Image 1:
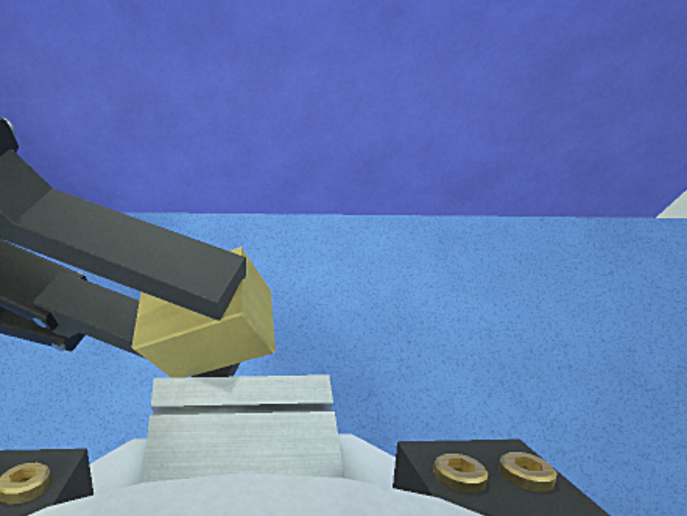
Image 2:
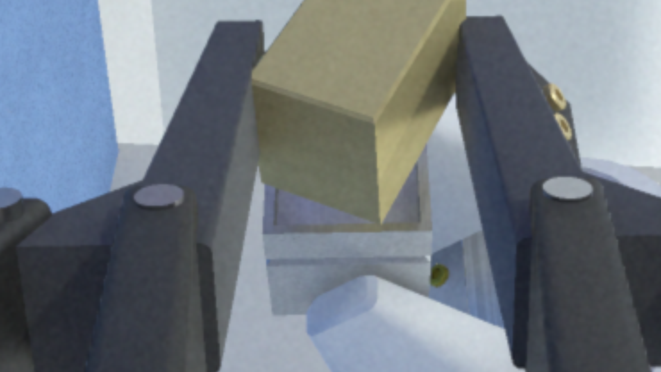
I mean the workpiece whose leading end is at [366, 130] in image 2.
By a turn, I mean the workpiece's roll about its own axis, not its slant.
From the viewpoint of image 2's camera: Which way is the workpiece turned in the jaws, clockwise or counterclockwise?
Clockwise
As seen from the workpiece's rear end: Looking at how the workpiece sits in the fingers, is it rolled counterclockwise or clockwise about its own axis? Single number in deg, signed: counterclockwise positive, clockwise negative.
-26
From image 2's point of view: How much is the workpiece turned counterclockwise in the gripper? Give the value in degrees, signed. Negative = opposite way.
-26
